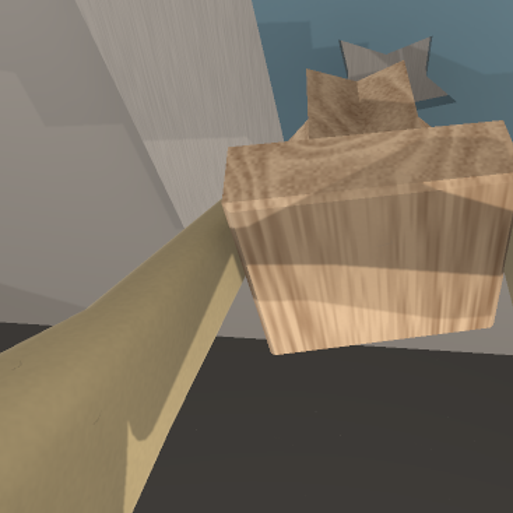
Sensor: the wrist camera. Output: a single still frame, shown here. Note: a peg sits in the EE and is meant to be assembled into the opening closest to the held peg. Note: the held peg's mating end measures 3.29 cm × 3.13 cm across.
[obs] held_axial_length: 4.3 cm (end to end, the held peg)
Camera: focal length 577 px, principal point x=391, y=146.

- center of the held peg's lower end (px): x=359, y=115
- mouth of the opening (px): x=387, y=87
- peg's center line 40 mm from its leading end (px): x=379, y=263
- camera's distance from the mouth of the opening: 13.7 cm
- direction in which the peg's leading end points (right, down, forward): [-0.13, -0.68, 0.72]
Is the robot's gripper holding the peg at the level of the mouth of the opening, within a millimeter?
no
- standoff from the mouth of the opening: 10 mm
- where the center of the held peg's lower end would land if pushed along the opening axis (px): x=359, y=88
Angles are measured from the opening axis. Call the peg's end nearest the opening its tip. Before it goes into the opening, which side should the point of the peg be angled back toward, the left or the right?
It should be angled back toward the right.
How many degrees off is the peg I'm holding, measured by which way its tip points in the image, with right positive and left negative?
-6°
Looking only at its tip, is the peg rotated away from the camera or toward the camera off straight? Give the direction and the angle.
Away from the camera, 2°
